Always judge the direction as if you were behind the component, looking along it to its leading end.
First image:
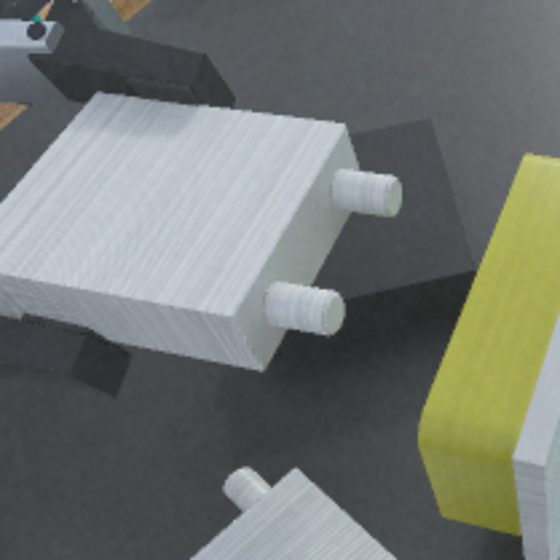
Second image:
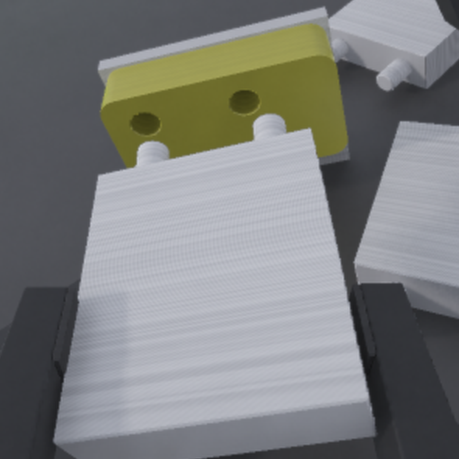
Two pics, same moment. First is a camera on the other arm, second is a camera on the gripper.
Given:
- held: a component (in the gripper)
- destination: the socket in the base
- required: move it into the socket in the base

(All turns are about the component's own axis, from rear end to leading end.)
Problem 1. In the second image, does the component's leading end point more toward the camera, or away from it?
away

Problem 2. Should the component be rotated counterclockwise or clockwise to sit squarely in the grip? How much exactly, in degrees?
16 degrees clockwise
